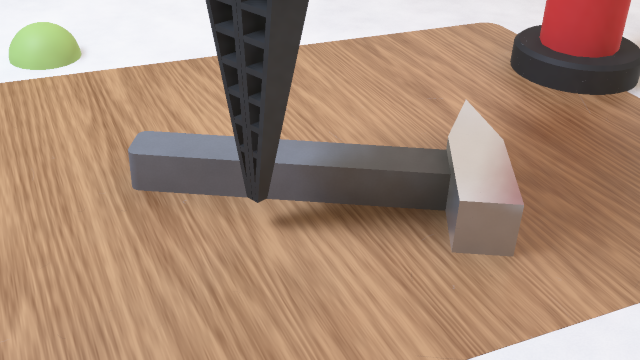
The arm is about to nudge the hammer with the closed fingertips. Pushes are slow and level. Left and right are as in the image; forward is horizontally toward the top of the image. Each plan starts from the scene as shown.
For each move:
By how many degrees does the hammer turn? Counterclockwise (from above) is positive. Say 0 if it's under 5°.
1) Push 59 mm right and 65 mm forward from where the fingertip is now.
-40
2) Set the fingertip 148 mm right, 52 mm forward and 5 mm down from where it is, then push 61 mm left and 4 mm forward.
34
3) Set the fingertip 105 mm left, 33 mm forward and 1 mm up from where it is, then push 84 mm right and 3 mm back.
0
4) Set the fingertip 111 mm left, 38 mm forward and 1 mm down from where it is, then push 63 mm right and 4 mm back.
0
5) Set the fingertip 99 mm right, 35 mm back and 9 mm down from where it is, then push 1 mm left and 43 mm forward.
0
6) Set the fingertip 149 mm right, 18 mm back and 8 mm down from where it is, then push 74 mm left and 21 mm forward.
-48
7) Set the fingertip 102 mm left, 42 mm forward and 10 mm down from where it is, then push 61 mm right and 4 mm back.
0
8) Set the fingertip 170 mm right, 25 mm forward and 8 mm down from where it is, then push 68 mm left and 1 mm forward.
0
